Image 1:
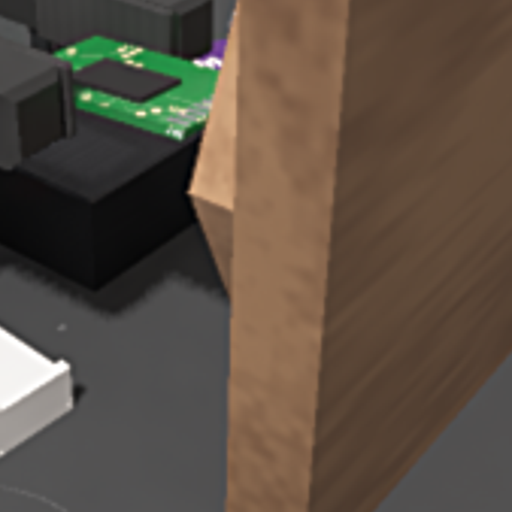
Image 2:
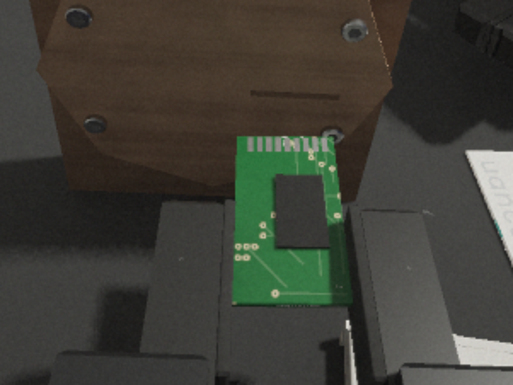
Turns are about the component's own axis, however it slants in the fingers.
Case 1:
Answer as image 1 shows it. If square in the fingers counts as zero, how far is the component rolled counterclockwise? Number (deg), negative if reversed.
-3.9
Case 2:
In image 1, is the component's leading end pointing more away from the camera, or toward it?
toward
